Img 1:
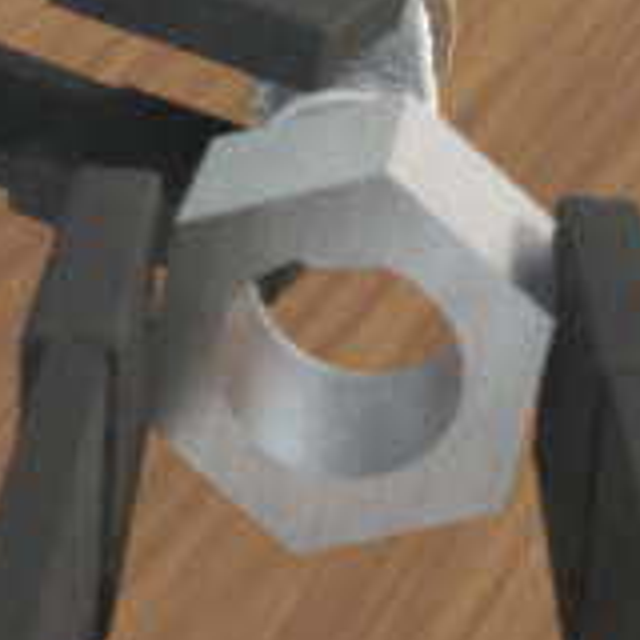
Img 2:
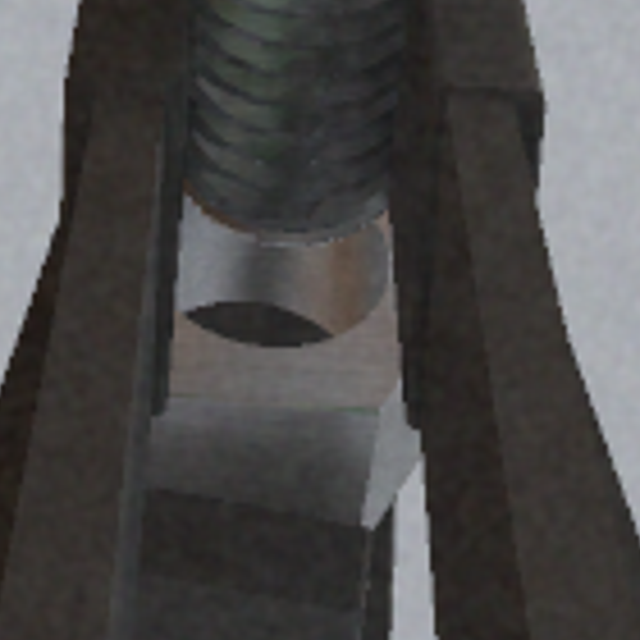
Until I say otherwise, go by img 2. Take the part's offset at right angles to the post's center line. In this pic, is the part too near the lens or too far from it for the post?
Too far

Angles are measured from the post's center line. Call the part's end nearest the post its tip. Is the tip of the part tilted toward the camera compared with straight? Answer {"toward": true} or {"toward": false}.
{"toward": false}

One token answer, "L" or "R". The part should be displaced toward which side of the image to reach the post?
R

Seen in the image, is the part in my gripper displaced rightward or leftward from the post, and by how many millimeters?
Leftward, 1 mm

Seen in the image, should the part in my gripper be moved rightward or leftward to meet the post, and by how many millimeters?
Rightward, 1 mm

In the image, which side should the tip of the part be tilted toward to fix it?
Left

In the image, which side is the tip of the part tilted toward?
Right
